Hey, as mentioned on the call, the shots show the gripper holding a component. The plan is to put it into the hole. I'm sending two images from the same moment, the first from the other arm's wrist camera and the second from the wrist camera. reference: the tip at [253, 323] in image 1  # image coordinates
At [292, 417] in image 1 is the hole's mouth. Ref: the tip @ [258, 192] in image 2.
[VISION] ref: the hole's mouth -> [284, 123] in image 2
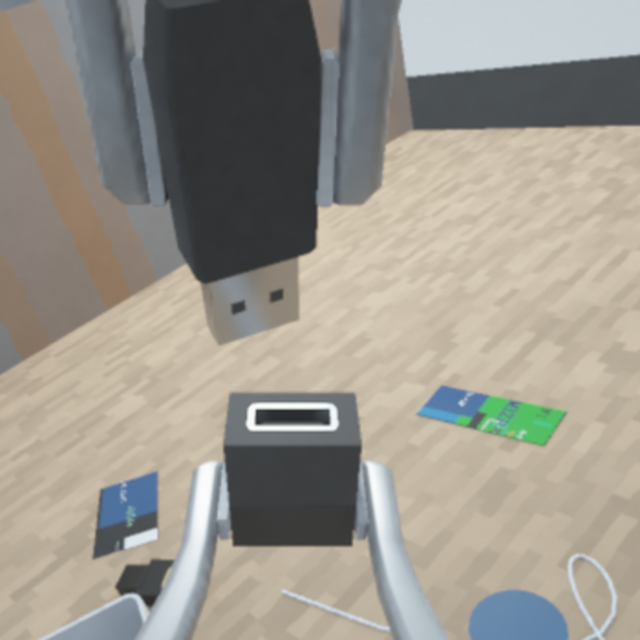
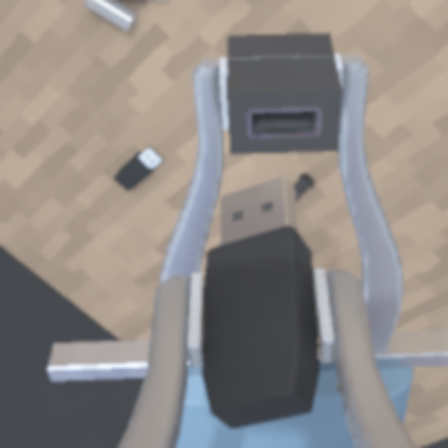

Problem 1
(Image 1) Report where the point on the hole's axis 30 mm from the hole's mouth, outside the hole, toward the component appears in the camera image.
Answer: [292, 233]
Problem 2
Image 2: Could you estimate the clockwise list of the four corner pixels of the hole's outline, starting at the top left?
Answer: [250, 112], [317, 110], [317, 133], [251, 135]
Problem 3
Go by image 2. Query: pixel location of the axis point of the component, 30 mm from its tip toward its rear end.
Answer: [260, 349]
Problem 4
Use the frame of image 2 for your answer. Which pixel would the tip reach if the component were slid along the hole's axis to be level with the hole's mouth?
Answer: [256, 134]
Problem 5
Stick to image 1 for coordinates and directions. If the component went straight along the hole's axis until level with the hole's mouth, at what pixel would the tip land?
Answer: [258, 426]
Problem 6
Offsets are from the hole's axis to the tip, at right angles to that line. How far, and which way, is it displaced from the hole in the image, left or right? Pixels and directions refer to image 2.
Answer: 5 mm left
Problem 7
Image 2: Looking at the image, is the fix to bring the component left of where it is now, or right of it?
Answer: The fix is to bring it right.
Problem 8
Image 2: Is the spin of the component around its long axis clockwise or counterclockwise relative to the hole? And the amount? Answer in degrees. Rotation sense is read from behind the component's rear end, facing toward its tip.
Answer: counterclockwise, 24.3°
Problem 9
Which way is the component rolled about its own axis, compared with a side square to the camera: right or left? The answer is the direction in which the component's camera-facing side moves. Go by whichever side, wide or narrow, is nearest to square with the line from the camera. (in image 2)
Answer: left
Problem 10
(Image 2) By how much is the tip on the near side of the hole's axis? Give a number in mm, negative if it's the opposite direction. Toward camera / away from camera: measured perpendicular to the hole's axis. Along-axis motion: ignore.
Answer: -2
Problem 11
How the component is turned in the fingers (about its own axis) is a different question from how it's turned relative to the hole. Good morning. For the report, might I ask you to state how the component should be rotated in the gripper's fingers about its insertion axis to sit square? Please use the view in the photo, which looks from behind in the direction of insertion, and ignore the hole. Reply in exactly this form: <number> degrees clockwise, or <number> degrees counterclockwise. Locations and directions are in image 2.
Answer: 24.5 degrees clockwise
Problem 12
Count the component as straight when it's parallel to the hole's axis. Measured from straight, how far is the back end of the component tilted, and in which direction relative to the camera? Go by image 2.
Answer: 12.3°, away from the camera
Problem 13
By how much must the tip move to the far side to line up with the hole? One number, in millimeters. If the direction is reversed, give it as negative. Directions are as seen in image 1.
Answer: 2
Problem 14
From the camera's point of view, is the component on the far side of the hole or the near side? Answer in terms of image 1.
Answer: The near side
